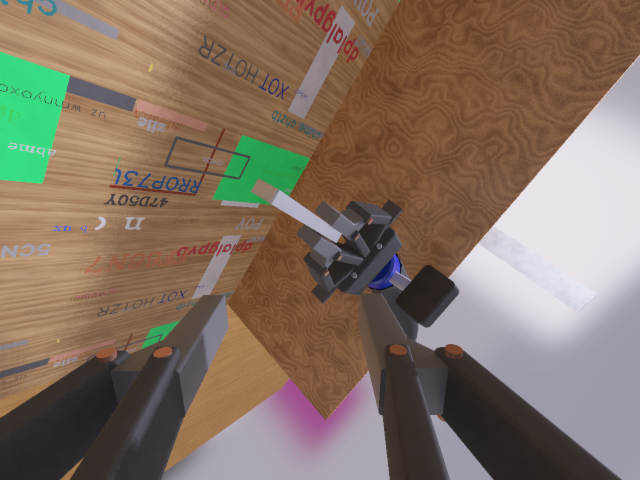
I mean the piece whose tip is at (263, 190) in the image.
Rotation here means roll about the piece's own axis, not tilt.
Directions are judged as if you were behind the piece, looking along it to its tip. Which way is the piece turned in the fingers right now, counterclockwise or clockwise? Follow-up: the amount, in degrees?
clockwise, 9°
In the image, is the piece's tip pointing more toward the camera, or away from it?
toward
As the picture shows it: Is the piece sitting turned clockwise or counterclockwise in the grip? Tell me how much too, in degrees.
counterclockwise, 9°
